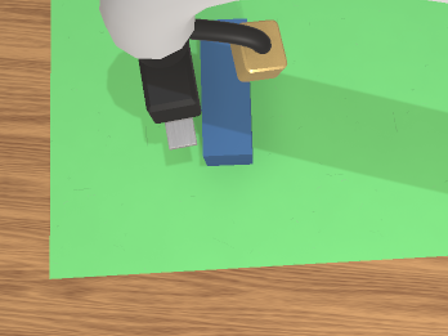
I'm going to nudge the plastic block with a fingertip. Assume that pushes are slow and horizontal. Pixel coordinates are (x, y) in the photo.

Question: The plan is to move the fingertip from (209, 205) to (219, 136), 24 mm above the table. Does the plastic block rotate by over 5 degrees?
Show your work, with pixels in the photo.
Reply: In the photo, it goes mostly up.
The center of mass is at (226, 93).
The push's line passes through the center of mass.
Pushing up, through the center of mass, slides it with almost no turn.
Answer: No
